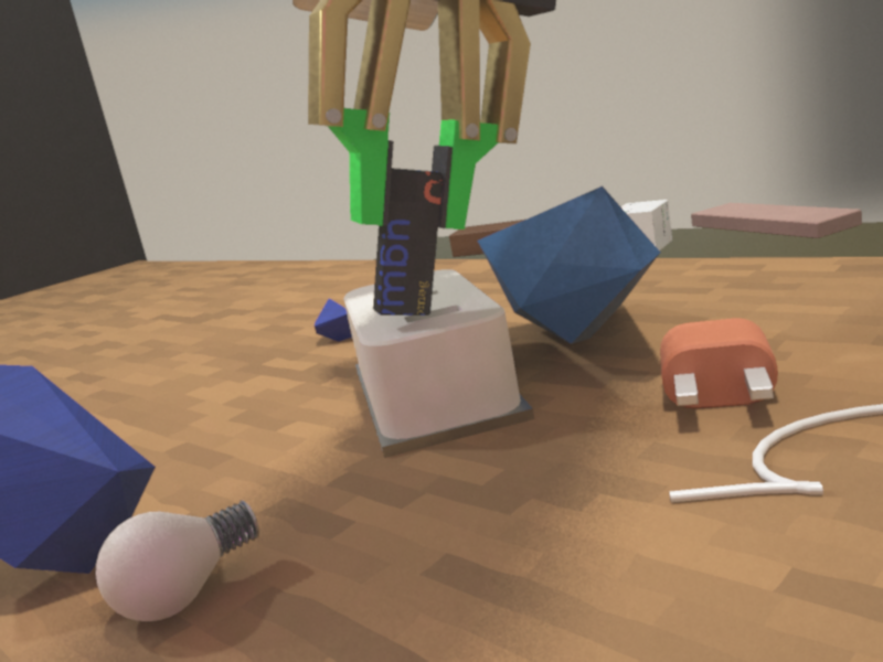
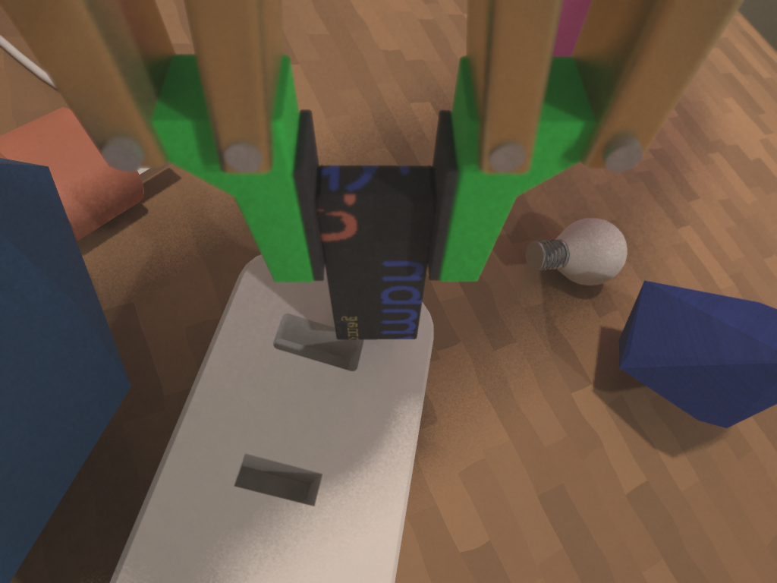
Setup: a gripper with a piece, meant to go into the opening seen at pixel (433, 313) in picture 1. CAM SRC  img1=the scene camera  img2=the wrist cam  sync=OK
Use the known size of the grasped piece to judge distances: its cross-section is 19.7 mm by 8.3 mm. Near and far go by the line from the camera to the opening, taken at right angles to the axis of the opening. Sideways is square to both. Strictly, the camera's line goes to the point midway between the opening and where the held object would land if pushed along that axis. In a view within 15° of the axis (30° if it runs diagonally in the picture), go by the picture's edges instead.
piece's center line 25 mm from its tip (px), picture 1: (406, 244)
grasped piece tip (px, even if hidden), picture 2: (376, 326)
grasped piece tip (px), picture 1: (401, 313)
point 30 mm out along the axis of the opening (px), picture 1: (417, 234)

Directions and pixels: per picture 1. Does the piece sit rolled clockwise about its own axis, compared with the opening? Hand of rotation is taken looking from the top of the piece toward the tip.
no
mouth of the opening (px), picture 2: (319, 342)
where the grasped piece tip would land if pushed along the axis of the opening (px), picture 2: (372, 333)

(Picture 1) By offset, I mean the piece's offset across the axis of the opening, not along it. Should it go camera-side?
No.

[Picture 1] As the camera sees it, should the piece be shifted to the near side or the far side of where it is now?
the far side
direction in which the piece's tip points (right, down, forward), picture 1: [-0.09, 0.97, 0.22]

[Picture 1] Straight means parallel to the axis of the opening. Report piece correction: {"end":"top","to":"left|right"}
{"end":"top","to":"left"}

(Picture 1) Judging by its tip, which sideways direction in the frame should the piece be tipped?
Right
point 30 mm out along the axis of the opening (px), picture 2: (346, 284)
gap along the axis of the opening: 4.4 mm

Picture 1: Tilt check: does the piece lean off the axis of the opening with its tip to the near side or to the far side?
near side

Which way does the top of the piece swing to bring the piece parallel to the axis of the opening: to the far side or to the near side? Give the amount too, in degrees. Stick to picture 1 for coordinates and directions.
near side, 2.3°
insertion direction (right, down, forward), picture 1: [0.19, 0.94, 0.27]
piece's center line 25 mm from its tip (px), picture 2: (376, 269)
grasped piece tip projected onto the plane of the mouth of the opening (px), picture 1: (403, 325)
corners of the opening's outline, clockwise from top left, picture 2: (283, 311), (364, 337), (356, 372), (271, 347)
